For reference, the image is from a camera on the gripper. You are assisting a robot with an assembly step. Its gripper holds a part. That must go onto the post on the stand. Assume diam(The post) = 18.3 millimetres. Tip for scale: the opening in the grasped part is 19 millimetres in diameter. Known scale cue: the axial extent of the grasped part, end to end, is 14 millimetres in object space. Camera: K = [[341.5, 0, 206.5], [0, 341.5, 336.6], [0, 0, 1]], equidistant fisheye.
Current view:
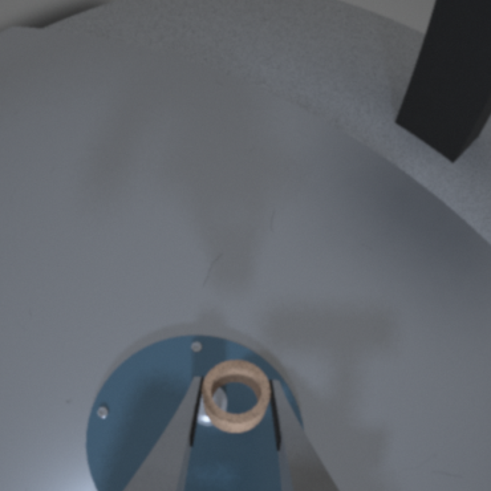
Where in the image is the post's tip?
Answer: [207, 401]
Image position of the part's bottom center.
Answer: [235, 402]
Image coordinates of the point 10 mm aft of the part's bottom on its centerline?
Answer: [235, 393]
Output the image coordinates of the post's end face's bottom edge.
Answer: [207, 416]
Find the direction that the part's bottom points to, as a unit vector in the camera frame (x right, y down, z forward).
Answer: [0.04, 0.52, 0.85]
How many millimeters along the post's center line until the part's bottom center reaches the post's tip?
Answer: Can't tell exactly when looking along the axis: roughly 3 to 19 mm. A look from the side would settle it.
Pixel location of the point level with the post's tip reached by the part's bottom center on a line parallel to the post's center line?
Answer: [234, 408]
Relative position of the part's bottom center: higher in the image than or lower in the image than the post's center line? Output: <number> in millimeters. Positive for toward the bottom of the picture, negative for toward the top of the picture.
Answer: 3.8
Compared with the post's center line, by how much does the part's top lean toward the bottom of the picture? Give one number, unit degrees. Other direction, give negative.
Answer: -9
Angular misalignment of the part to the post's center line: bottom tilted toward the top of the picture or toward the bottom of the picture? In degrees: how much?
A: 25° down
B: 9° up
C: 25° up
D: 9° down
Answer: D
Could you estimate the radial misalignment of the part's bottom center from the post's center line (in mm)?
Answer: 12.9 mm
